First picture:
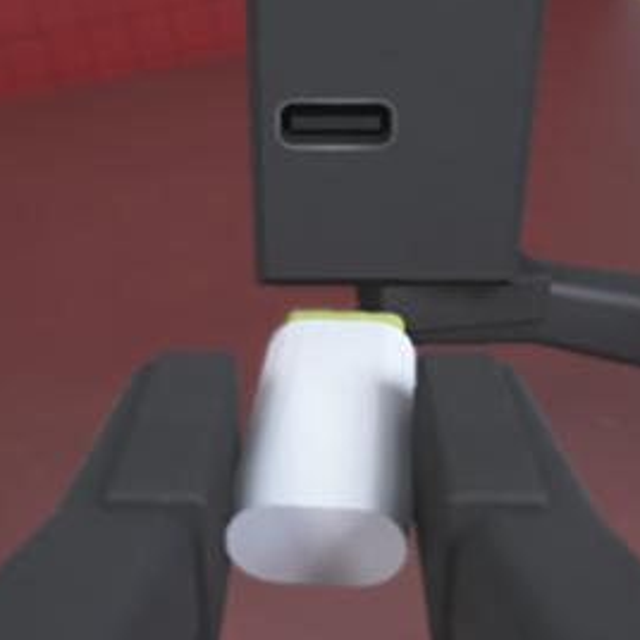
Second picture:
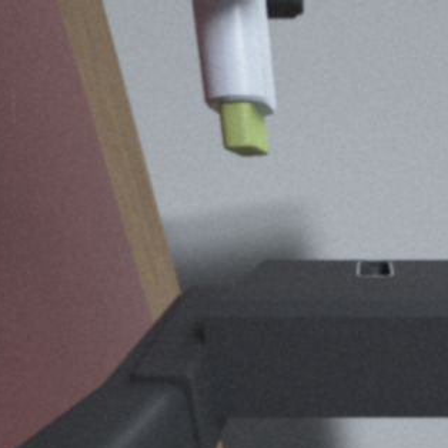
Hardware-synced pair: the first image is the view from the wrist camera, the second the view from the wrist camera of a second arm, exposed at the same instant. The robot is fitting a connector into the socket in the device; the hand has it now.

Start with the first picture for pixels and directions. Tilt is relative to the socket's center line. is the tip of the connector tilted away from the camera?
no

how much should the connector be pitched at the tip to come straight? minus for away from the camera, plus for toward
-4°

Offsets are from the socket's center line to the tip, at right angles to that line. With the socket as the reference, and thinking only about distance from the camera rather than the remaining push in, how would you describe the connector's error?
Further from the camera than the target

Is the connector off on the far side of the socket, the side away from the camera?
Yes

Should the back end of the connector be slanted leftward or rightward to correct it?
It should be slanted rightward.

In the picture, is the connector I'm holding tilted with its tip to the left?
No

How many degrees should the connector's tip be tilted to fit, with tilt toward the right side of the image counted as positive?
-5°
